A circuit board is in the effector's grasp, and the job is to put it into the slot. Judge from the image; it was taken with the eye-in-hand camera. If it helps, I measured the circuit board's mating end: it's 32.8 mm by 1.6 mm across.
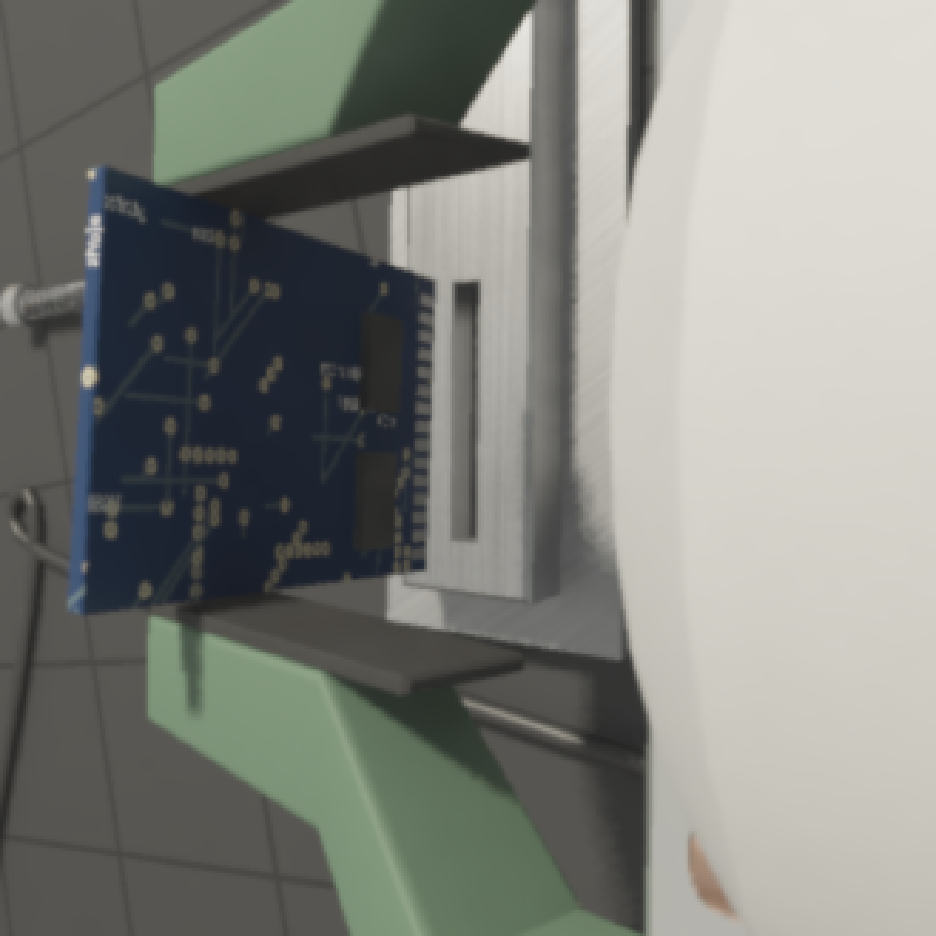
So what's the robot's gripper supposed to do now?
Tilt the circuit board's tail end 3° down in the image, pivoting on its tip. Shift the circuit board 1.4 mm up in the image and 4.7 mm farther from the camera. Then push it straight in.
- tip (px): (425, 424)
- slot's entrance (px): (464, 412)
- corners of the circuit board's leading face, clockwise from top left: (424, 280), (437, 279), (427, 570), (413, 569)
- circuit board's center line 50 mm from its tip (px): (133, 393)
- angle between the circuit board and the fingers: 76°
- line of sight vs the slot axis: 23°
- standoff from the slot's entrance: 21.6 mm
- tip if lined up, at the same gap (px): (386, 412)
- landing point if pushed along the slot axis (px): (500, 423)
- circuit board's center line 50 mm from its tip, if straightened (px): (133, 429)
